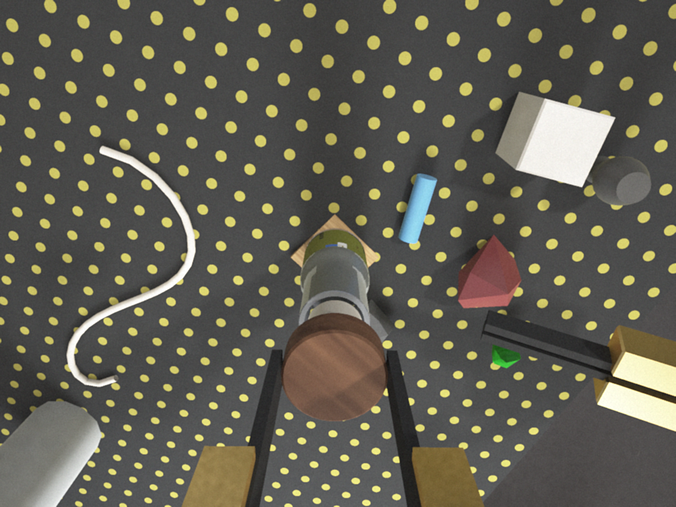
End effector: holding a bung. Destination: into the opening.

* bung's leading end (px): (334, 325)
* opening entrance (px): (334, 323)
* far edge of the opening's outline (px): (334, 350)
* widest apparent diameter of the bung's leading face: 55 px
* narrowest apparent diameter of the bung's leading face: 49 px
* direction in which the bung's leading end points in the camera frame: [0.00, -0.33, 0.94]
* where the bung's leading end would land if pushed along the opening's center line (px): (334, 316)
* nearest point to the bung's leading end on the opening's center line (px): (334, 333)

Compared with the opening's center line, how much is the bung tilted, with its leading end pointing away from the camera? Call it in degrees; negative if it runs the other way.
0

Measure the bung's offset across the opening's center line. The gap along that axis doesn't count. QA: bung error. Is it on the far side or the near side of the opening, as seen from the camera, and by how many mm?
Near side, 4.3 mm

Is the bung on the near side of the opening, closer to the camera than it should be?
Yes

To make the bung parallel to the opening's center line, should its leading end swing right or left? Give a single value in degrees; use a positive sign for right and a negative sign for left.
0
